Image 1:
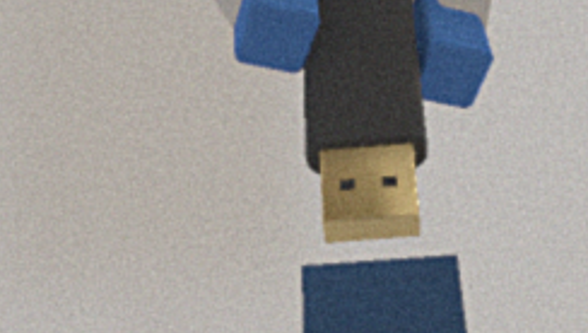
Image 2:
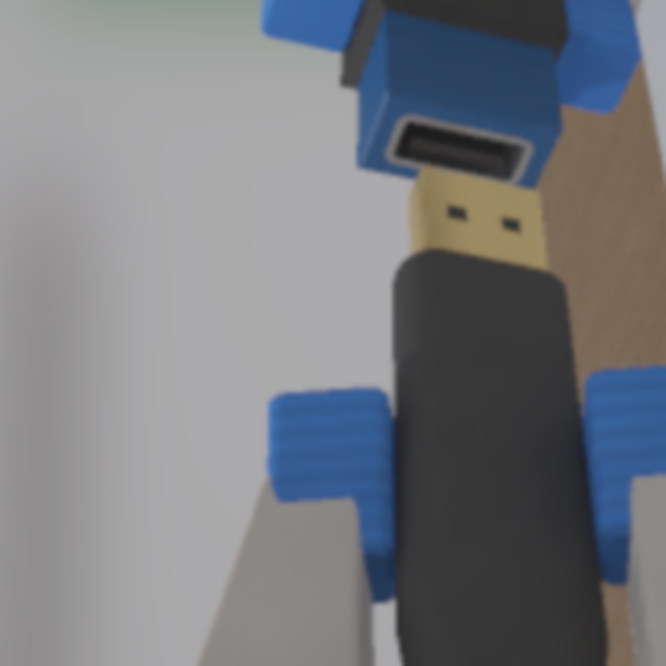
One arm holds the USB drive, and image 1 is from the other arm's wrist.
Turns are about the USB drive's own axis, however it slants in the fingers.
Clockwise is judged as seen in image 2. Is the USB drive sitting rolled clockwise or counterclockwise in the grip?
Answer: clockwise
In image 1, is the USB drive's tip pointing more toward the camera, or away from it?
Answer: toward
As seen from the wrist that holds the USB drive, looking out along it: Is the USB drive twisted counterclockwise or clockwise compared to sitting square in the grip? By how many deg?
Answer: clockwise, 22 degrees
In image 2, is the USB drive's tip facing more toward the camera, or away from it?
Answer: away
